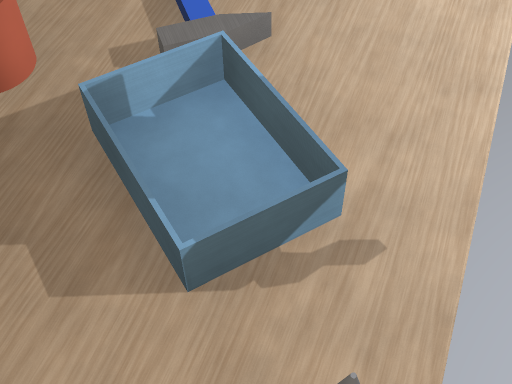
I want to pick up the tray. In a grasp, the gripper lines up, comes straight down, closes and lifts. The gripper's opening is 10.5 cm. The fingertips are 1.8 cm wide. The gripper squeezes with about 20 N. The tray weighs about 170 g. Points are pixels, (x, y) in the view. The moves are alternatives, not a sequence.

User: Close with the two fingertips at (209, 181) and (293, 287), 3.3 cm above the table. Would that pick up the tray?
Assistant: Yes

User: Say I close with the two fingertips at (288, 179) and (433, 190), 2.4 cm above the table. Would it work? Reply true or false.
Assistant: true

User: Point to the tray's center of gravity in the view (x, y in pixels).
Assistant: (207, 155)
